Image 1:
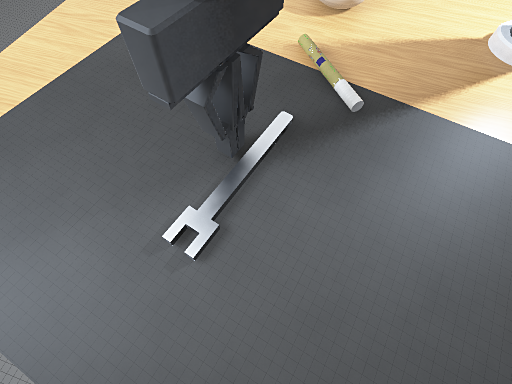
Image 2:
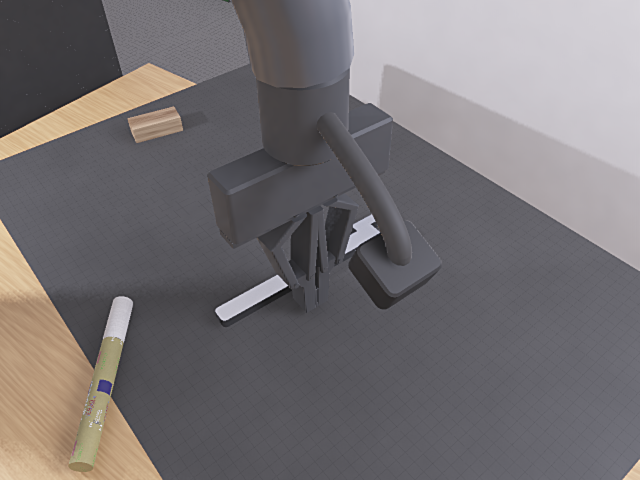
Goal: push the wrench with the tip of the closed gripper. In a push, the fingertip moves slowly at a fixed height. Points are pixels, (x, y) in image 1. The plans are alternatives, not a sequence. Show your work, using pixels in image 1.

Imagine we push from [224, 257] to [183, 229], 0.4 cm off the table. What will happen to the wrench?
Center of mass: [235, 179]
Looking along the push, its line passes 7.0 cm left of the center of mass.
Pushing on the left turns it clockwise.
Answer: It slides, and turns clockwise by about 15° (seen from above).

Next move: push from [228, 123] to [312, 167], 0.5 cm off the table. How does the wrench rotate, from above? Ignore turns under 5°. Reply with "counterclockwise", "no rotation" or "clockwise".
Center of mass: [235, 179]
Looking along the push, its line passes 5.6 cm left of the center of mass.
Pushing on the left turns it clockwise.
Answer: clockwise
